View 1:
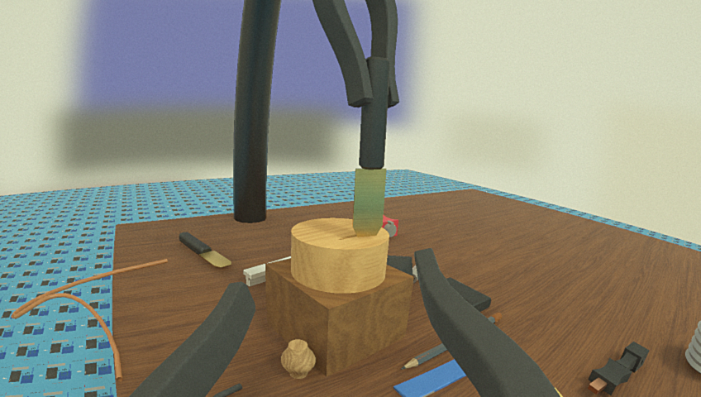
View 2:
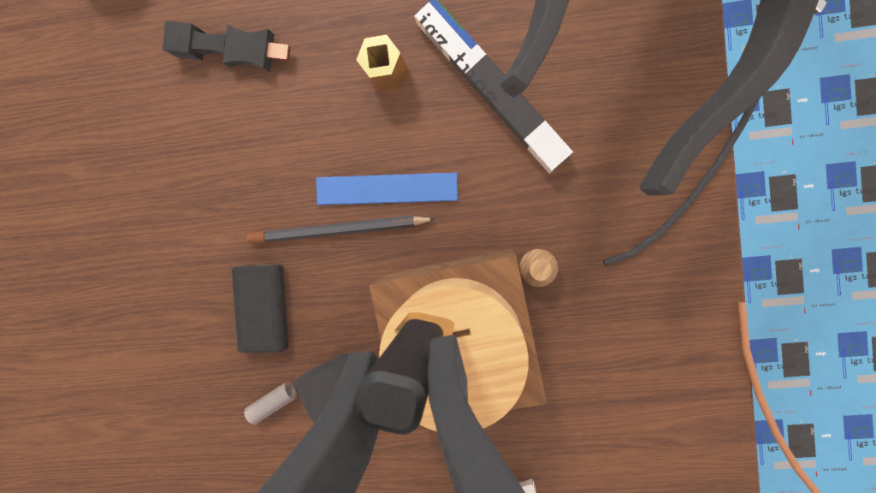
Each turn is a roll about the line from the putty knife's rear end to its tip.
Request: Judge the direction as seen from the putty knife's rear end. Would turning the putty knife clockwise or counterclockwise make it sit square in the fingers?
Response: counterclockwise
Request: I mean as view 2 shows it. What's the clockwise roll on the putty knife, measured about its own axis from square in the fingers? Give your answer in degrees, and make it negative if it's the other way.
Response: 24
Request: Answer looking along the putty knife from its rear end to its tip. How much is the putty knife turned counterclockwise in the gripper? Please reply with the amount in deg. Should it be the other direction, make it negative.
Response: -24
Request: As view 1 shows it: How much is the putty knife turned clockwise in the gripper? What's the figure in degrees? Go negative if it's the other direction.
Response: 24
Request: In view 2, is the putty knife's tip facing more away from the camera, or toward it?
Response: away
